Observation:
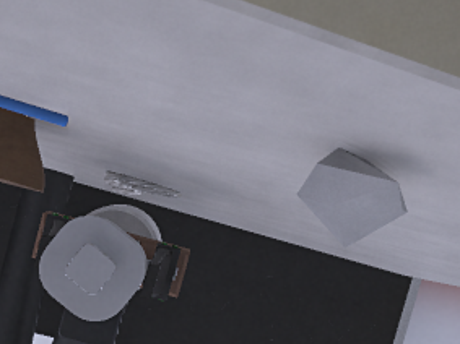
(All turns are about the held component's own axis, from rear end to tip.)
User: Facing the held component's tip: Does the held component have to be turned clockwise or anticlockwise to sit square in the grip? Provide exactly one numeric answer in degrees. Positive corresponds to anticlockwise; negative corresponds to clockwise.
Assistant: +23.5
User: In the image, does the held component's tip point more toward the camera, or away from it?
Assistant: Toward
